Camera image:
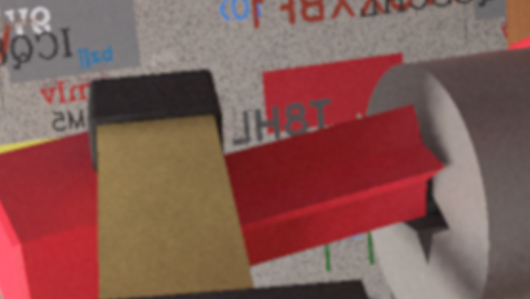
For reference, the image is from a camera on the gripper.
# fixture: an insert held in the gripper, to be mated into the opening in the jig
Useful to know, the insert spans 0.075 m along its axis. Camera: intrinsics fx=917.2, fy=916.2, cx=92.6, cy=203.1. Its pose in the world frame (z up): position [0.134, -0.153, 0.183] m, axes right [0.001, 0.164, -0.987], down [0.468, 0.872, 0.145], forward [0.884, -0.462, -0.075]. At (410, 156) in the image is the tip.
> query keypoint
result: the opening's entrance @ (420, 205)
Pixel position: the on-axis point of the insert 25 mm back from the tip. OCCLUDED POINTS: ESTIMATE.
(284, 192)

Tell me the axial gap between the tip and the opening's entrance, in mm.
2.7

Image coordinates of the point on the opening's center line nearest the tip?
(406, 207)

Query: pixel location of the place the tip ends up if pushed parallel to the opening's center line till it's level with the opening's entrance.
(424, 154)

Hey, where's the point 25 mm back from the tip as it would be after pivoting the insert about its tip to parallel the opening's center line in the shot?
(274, 176)

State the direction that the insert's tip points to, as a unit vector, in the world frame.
[0.07, -0.17, -0.98]

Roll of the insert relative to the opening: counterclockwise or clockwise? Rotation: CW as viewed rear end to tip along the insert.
Counterclockwise

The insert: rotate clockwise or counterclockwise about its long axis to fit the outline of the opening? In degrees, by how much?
7.2 degrees clockwise

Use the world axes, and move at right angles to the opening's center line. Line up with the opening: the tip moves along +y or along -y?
+y

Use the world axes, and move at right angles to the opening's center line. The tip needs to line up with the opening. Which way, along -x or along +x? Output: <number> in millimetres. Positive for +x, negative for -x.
8.5

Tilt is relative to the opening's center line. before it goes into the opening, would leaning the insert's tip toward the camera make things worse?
no

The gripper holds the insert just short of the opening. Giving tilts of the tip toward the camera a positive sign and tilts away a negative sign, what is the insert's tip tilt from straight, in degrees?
-8.0°

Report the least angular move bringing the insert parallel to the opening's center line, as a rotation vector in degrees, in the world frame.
[10, 4, 0]

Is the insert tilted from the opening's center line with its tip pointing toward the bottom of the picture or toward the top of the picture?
Up

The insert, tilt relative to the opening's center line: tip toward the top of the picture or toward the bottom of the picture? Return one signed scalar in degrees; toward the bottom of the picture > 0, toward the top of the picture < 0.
-6.8

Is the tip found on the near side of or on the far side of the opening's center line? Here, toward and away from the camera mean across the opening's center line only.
Near side

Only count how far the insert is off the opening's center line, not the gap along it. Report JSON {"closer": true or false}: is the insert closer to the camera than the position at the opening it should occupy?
{"closer": true}

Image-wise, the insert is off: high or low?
High

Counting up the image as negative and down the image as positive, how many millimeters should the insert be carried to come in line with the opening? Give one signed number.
+9.1 mm

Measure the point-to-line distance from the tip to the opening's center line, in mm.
10.4
